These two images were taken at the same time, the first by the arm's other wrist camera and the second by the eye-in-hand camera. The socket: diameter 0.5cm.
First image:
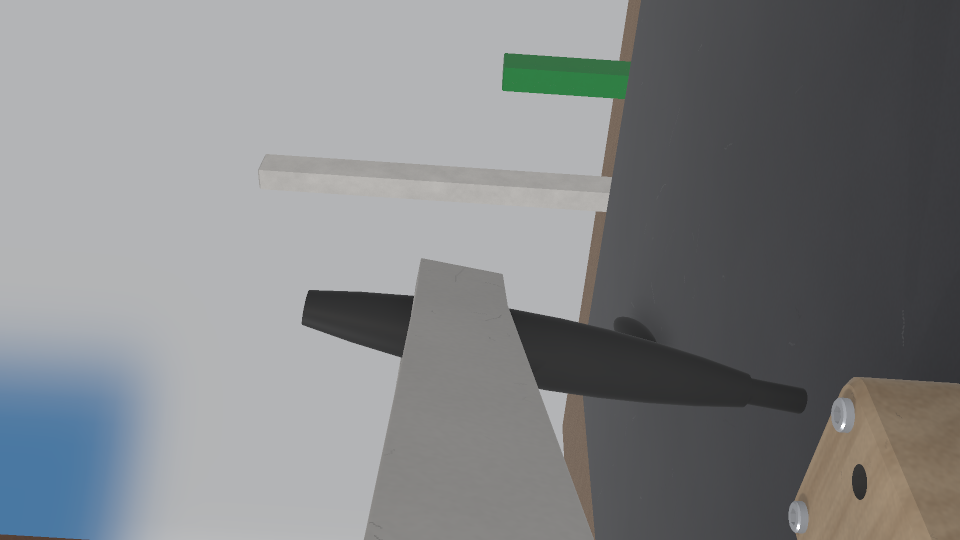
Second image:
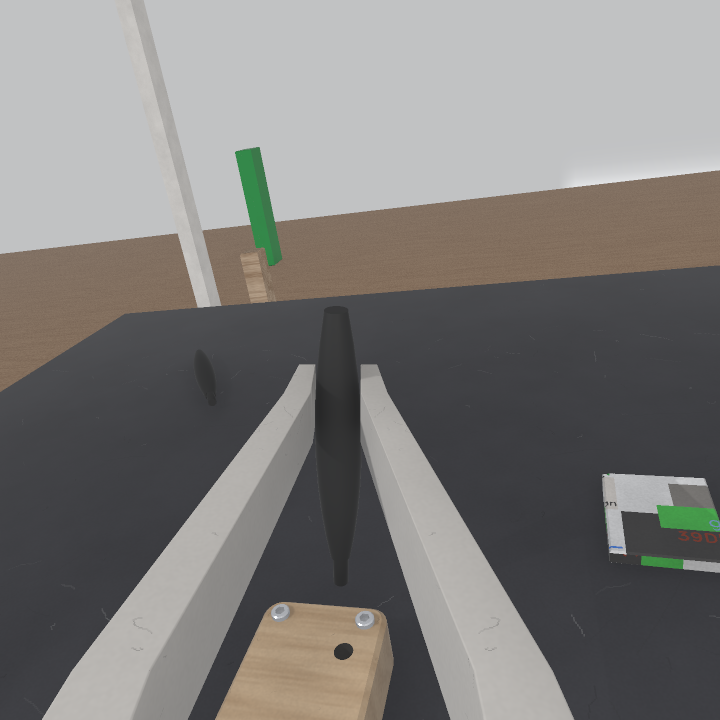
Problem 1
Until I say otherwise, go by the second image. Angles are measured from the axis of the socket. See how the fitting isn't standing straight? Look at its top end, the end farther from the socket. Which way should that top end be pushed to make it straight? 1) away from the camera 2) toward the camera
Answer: 1
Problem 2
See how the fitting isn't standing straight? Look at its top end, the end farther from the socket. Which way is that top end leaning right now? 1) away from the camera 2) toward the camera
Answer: 2
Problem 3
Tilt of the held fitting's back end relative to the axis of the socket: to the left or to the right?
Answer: Right
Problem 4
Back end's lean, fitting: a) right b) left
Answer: a
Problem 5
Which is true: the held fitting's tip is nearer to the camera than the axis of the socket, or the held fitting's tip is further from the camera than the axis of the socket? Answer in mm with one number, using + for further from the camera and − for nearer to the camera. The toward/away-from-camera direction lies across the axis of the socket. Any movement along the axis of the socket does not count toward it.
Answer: 22.8
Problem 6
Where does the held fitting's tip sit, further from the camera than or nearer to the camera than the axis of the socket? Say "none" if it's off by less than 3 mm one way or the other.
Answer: Further
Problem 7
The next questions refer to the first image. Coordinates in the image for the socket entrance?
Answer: (859, 481)
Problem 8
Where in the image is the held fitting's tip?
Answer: (801, 401)
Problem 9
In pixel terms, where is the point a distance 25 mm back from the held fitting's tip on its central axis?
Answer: (655, 373)
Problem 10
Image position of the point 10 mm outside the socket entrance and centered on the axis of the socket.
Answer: (789, 477)
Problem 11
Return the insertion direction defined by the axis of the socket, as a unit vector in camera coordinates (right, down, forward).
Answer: [1.00, 0.07, 0.01]
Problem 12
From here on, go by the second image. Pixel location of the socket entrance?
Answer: (343, 651)
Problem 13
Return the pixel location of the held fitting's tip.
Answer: (340, 580)
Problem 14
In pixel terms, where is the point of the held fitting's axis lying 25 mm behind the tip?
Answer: (339, 510)
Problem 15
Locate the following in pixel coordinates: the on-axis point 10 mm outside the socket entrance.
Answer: (337, 622)
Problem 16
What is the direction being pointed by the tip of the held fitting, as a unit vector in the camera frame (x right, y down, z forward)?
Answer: [0.00, 0.91, 0.41]
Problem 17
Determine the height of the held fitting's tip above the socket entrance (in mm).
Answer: 1.0
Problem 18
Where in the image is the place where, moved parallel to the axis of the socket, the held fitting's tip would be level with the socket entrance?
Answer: (341, 583)
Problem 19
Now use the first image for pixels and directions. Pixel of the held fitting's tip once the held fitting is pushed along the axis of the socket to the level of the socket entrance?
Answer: (807, 401)
